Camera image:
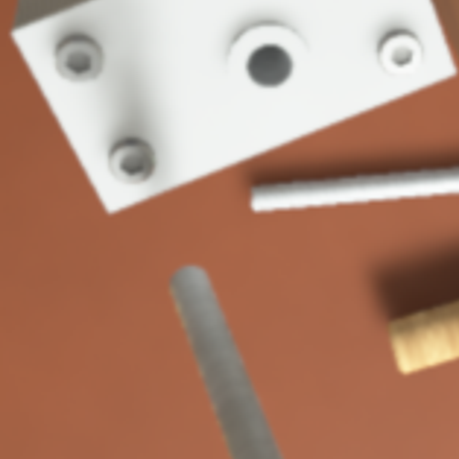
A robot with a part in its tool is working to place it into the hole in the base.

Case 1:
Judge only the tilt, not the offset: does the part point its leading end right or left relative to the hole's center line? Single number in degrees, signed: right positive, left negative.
-8
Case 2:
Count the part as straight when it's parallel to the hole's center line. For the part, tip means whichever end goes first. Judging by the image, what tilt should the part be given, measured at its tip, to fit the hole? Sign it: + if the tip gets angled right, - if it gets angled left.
8°
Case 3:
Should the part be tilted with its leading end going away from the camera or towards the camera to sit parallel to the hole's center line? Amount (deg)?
Away, 3°
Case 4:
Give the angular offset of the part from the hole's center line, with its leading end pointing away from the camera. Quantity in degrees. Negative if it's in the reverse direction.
-3
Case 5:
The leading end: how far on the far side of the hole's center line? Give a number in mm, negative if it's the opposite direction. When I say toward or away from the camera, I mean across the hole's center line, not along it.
21.6
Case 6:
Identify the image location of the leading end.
(188, 283)
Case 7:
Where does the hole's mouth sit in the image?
(269, 66)
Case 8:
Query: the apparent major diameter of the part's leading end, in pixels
40 px
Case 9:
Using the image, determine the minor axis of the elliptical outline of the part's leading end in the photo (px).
33 px
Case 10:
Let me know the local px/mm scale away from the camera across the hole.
8.0
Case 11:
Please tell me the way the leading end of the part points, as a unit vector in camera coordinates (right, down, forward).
[-0.33, -0.49, 0.81]
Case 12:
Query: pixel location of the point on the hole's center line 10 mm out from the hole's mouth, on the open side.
(278, 98)
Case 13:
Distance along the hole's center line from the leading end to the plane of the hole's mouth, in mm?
9.9 mm
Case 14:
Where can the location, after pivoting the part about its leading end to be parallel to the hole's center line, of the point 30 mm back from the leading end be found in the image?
(202, 435)
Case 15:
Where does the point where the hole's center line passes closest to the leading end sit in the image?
(278, 98)
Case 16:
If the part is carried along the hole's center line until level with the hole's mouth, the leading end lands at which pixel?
(185, 243)
